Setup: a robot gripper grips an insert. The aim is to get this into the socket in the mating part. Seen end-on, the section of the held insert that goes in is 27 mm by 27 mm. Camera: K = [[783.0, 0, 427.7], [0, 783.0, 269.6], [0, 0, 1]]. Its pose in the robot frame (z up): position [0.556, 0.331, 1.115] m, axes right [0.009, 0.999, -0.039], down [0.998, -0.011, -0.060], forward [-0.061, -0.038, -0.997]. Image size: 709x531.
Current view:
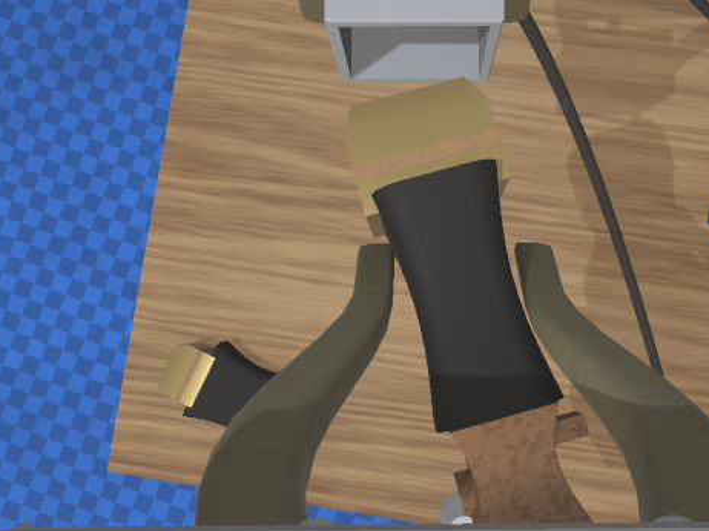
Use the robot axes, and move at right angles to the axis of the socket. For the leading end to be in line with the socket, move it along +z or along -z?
+z
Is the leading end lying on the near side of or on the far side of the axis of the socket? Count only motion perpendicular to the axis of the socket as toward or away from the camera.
Far side
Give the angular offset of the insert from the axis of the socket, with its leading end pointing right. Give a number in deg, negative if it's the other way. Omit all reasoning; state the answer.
-15
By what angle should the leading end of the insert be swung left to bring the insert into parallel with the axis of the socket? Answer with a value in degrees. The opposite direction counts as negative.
-15
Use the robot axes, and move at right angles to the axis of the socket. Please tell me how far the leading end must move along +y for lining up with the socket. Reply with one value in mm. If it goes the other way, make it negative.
1
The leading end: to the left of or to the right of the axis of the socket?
Left
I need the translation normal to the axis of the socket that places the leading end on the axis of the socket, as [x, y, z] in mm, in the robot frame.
[-0.1, 1.4, 2.2]
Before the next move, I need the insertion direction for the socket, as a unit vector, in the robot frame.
[-1.00, 0.00, -0.04]
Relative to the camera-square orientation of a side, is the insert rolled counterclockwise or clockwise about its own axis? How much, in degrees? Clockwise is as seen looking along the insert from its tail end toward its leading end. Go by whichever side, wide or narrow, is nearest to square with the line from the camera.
4° clockwise
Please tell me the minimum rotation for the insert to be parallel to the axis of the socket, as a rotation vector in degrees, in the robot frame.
[1, -1, -15]
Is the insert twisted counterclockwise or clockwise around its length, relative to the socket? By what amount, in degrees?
0°
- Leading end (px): [408, 109]
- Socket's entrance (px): [414, 55]
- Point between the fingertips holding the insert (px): [454, 248]
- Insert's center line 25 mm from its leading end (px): [442, 229]
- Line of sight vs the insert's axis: 73°
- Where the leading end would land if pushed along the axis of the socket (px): [408, 59]
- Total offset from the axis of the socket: 3 mm
